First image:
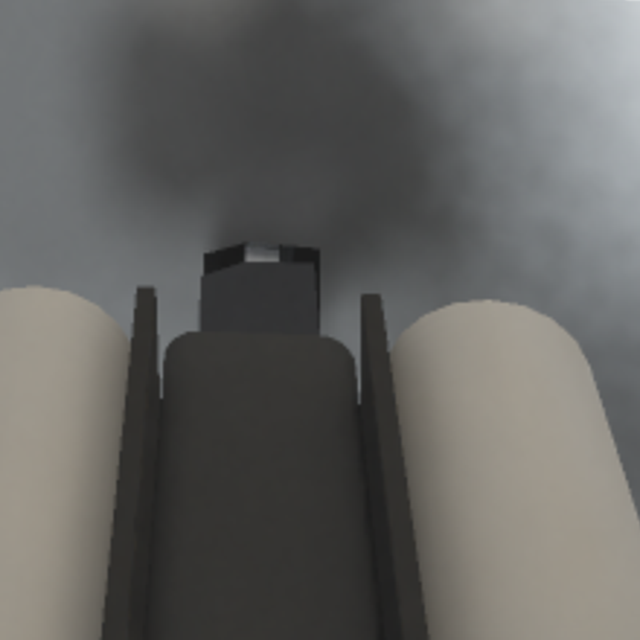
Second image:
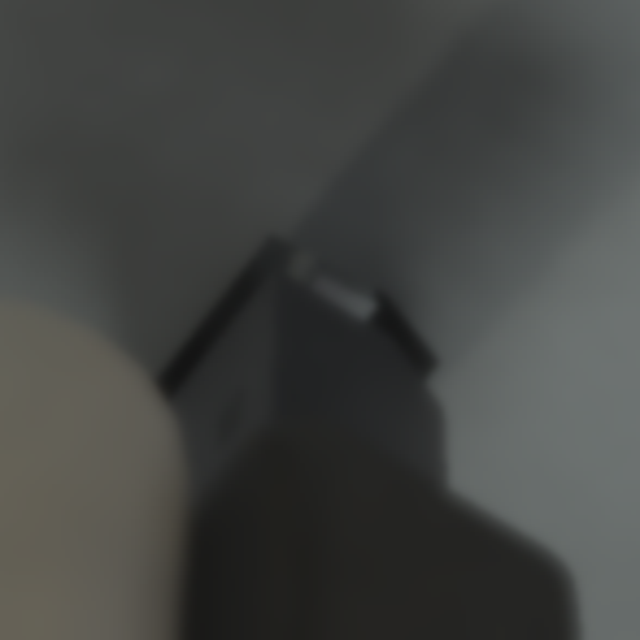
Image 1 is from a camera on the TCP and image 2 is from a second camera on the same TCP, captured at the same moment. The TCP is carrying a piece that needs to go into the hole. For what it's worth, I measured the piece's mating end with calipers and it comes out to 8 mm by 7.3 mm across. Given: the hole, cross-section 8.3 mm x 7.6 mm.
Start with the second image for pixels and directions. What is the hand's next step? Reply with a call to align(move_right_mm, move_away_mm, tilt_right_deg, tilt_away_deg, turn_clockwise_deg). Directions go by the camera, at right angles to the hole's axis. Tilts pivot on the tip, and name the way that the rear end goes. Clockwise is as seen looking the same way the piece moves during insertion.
align(0.0, 0.0, 5, 5, 0)
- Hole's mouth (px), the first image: [261, 297]
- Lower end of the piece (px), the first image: [257, 312]
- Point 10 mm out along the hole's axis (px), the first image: [242, 393]
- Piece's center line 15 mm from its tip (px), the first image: [260, 471]
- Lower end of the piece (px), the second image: [300, 410]
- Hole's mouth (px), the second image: [294, 376]
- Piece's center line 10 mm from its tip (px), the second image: [295, 613]
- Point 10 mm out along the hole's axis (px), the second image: [323, 593]
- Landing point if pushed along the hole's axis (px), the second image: [295, 376]
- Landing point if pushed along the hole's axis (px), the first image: [260, 297]
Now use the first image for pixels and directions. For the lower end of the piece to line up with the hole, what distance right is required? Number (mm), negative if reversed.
0.0
